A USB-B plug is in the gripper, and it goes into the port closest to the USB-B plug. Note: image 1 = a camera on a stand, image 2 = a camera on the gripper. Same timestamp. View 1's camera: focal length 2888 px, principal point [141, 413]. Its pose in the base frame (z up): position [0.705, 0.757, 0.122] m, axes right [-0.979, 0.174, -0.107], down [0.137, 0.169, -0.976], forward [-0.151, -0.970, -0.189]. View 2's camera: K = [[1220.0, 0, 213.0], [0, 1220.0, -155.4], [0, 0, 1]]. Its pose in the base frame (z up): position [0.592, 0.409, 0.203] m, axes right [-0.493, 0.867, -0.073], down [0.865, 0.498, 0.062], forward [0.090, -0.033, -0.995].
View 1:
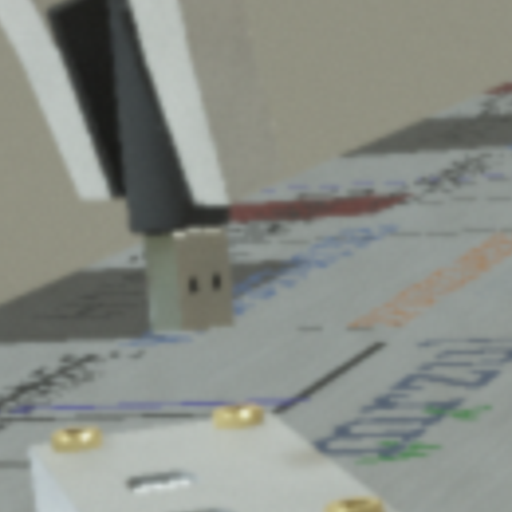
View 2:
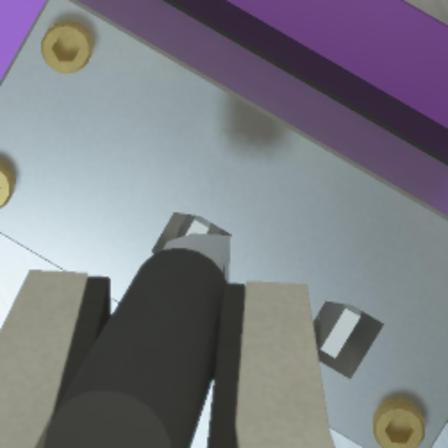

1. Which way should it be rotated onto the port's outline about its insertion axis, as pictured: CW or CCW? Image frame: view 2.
CW
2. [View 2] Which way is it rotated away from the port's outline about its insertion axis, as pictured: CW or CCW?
CCW
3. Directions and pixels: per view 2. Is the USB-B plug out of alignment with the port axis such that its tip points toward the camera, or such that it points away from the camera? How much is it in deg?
away, 4°
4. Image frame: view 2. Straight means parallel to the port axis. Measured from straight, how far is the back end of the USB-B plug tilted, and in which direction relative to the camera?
4°, toward the camera
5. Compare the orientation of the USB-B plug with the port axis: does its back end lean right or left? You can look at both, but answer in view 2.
left
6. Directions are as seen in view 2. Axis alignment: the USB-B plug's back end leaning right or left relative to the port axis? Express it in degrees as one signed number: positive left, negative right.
+5
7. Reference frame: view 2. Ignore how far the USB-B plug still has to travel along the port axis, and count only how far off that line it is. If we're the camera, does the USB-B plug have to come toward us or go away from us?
away from us
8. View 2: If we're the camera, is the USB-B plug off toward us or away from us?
toward us
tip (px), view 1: [189, 332]
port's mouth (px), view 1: [161, 479]
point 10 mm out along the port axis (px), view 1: [152, 397]
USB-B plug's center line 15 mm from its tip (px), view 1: [178, 204]
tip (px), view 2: [198, 267]
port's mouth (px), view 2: [189, 247]
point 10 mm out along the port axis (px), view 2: [181, 279]
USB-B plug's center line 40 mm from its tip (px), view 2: [126, 426]
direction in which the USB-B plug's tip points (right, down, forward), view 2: [0.14, 0.02, 0.99]
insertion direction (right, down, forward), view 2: [0.07, -0.06, 1.00]
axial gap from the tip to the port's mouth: 17.2 mm
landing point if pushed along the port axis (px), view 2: [209, 213]
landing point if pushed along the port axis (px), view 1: [204, 473]
